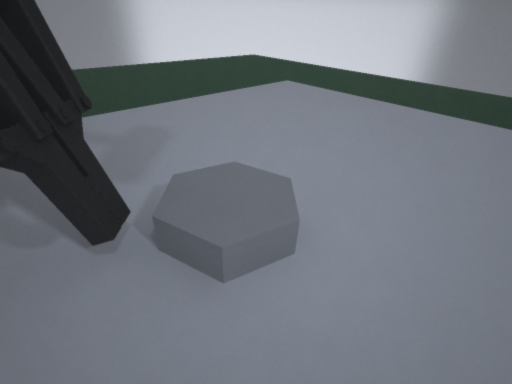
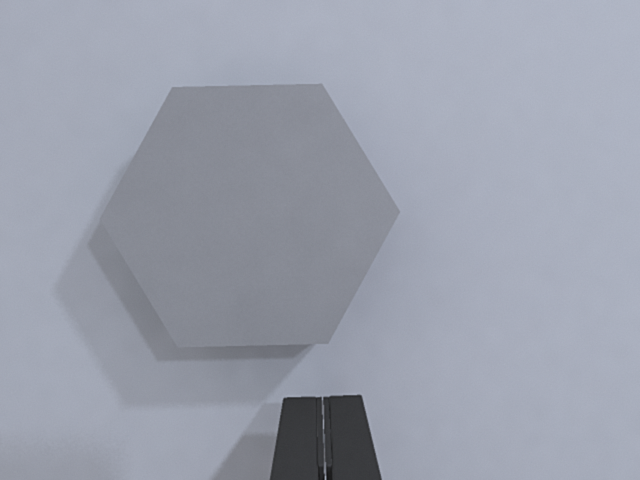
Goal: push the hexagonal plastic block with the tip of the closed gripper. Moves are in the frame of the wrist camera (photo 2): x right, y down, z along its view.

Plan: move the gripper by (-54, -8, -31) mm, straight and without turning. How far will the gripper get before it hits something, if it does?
All the way

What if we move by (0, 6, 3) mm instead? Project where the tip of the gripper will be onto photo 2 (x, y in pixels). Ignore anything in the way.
(323, 433)

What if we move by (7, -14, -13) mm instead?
(355, 365)
